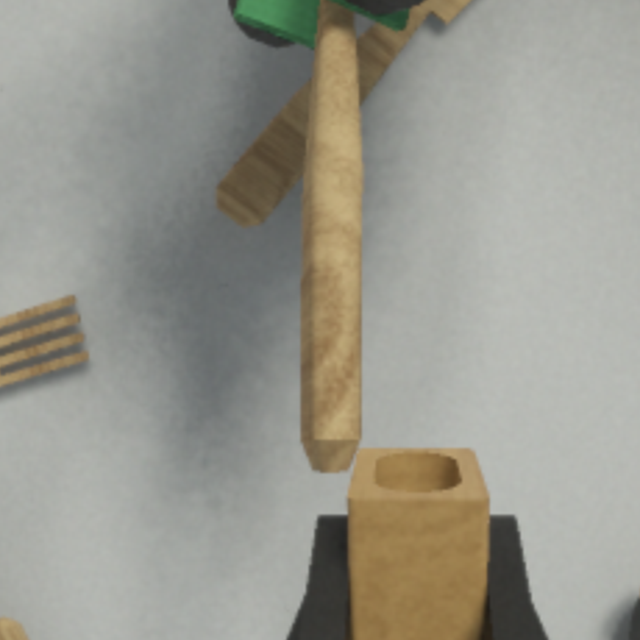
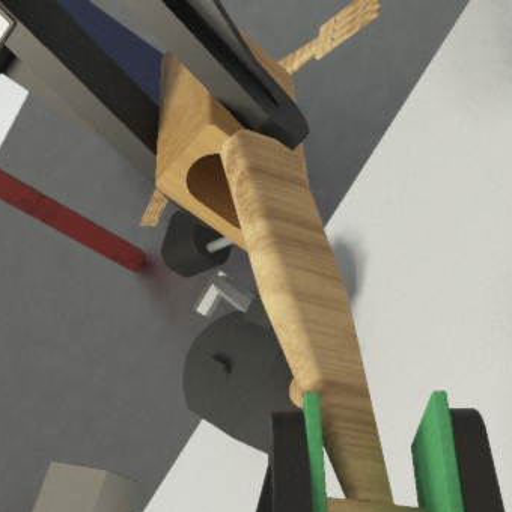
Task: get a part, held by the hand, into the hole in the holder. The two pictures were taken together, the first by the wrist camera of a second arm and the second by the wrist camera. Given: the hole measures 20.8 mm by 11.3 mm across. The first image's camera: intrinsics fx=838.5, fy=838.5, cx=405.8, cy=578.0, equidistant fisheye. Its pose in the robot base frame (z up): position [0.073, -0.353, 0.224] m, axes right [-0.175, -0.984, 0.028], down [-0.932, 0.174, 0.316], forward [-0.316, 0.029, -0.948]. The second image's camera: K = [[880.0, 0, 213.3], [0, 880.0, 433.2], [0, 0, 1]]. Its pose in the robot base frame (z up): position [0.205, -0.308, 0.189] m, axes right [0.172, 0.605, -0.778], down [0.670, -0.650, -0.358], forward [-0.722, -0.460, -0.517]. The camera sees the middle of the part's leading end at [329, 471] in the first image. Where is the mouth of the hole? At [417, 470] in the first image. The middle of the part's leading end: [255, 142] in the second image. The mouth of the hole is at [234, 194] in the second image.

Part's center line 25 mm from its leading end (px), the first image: [330, 278]
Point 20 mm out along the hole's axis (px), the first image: [417, 320]
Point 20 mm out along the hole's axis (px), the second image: [237, 257]
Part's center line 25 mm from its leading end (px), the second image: [286, 238]
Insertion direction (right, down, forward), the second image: [-0.02, -0.75, 0.66]
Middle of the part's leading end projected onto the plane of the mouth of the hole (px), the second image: [255, 139]
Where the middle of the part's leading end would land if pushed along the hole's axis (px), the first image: [330, 480]

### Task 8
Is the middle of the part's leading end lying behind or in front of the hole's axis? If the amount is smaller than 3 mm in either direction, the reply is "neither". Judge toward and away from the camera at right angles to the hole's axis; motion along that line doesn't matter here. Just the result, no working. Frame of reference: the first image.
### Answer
In front

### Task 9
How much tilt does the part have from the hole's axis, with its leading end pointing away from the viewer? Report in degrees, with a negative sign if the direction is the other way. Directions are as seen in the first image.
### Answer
-12.7

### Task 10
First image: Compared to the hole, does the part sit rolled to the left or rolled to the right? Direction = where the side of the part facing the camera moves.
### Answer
Right

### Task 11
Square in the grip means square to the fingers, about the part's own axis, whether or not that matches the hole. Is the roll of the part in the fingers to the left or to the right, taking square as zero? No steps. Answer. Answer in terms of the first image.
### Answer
Left
